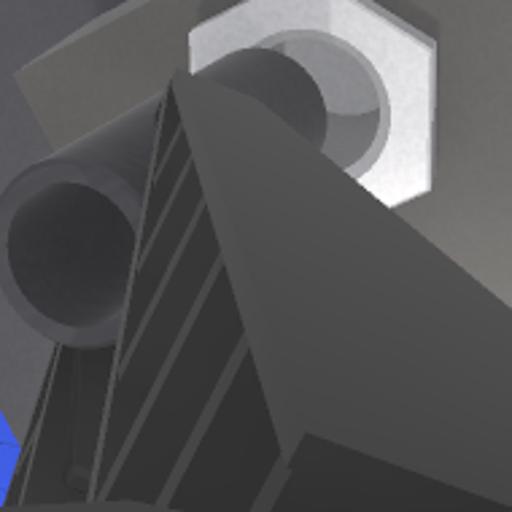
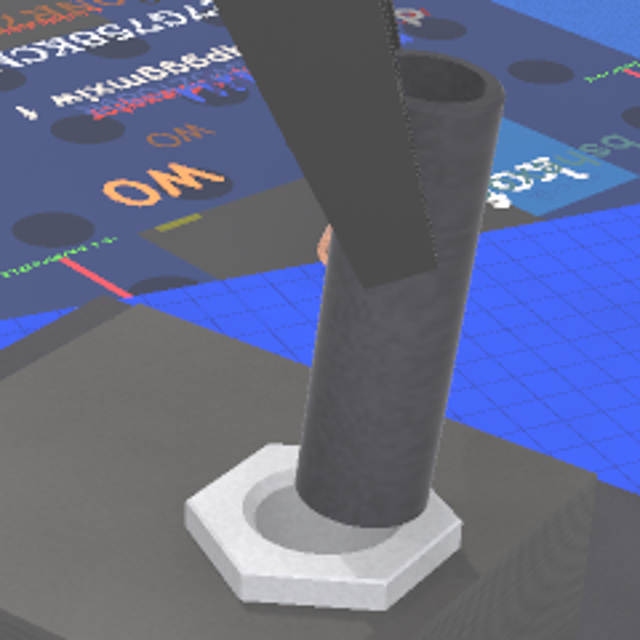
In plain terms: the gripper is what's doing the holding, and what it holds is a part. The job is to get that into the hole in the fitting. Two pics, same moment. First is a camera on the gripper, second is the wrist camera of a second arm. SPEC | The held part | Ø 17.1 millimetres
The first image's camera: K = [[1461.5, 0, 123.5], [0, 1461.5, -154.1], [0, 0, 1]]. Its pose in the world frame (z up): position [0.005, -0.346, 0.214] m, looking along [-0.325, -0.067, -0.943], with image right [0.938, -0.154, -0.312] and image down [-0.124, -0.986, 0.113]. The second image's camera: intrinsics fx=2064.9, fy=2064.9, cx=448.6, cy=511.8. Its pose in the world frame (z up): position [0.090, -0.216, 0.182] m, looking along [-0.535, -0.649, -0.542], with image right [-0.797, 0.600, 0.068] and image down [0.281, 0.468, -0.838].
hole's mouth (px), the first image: (306, 110)
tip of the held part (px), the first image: (259, 116)
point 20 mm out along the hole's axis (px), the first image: (271, 162)
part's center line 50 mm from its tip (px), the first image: (98, 235)
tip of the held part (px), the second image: (362, 489)
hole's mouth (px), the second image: (324, 508)
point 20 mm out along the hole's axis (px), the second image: (330, 369)
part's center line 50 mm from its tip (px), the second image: (423, 125)
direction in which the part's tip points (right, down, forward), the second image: [-0.16, 0.82, 0.55]
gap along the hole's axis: 1.0 mm
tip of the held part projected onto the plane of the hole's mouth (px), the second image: (361, 495)
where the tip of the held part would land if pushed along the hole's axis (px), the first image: (261, 114)
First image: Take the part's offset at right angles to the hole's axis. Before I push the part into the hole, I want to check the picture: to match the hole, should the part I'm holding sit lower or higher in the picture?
higher
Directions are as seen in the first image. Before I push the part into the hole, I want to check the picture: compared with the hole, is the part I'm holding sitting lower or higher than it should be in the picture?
lower
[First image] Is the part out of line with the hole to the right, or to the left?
left
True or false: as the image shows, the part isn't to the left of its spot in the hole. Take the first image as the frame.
False
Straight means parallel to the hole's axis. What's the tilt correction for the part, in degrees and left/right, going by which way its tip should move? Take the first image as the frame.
4.3° left
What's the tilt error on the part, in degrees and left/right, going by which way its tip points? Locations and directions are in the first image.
4.3° right
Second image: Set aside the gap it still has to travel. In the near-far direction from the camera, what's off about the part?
It's too far from the camera.
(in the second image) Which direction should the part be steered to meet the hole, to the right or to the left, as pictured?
It should be steered to the left.
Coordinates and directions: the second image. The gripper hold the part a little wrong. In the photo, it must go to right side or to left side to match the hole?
Left side
